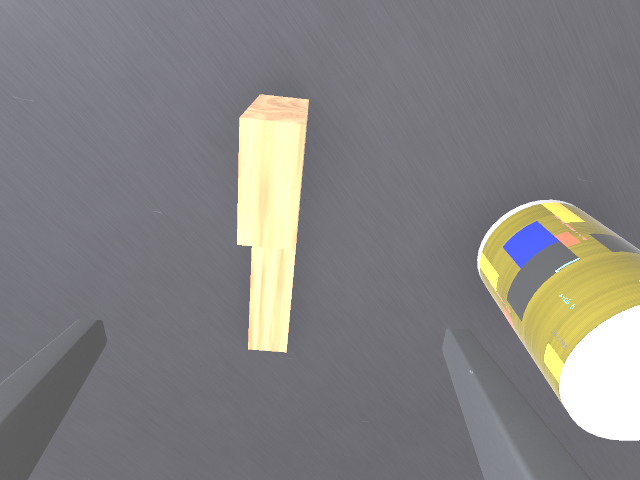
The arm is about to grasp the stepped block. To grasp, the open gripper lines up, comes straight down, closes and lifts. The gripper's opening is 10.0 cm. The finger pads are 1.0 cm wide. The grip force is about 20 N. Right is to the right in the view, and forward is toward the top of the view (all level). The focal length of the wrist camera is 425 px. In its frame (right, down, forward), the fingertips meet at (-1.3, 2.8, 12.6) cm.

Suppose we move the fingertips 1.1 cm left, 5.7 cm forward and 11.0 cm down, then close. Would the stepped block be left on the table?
Yes
